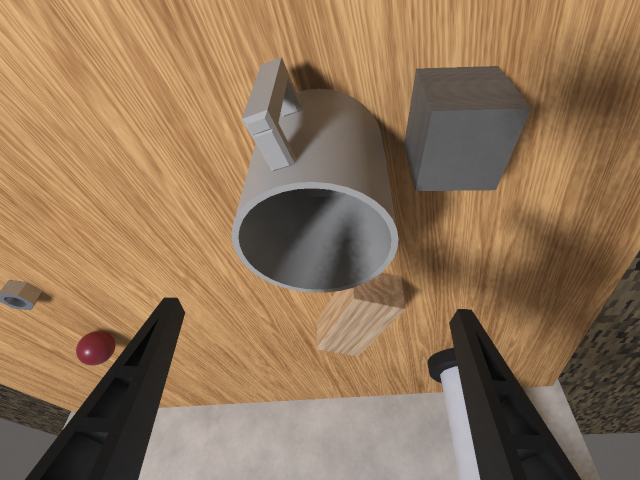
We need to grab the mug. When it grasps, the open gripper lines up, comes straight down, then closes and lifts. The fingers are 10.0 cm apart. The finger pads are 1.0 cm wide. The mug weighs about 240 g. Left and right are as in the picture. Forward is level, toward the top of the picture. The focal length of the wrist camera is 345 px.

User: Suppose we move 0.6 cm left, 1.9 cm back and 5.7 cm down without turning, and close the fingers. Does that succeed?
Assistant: Yes.

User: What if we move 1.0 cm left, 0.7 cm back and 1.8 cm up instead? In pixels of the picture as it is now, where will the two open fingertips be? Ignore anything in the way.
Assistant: [143, 358] and [429, 370]

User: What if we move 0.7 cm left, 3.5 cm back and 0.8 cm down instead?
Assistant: [195, 329] and [412, 338]

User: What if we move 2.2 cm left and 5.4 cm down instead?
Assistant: [168, 205] and [380, 214]

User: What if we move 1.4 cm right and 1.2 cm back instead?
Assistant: [225, 323] and [479, 333]
